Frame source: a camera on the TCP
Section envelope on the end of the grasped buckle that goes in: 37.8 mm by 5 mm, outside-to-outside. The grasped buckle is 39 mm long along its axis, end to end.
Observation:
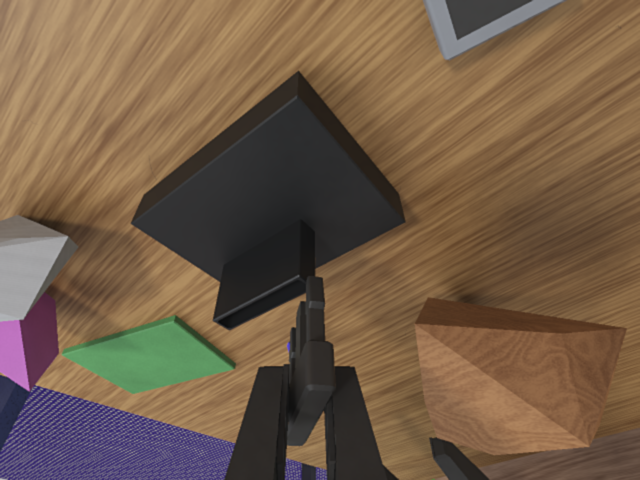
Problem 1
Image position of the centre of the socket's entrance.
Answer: (261,305)
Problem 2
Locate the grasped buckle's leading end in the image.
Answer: (305,307)
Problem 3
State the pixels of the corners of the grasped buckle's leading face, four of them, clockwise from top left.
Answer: (308,275), (323,277), (302,333), (289,332)
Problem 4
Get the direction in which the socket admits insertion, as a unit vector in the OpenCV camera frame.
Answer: [-0.02, -0.71, 0.70]
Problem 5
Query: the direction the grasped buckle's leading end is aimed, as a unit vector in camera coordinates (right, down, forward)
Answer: [-0.03, -0.71, 0.71]
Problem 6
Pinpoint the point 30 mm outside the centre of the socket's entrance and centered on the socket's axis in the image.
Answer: (252,388)
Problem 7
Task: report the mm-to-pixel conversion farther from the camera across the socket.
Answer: 1.7
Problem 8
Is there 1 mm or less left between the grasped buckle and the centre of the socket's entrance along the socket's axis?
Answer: Yes
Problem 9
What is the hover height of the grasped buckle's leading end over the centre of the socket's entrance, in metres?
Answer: 0.000 m
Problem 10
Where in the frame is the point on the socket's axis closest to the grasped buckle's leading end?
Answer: (261,306)
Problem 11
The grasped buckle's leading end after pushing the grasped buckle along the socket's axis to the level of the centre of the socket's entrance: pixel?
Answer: (305,306)
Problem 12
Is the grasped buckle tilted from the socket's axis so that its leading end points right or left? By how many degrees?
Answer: Left, 0.7°
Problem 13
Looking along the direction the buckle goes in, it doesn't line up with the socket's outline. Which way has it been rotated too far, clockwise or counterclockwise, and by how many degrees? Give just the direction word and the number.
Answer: counterclockwise 39.3
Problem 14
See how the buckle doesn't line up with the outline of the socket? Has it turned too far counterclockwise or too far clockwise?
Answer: counterclockwise
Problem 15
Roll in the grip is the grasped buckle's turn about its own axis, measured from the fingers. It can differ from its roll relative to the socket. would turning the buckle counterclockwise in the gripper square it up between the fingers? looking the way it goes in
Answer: yes
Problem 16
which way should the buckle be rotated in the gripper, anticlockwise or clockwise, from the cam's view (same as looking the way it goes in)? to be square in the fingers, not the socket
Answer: anticlockwise
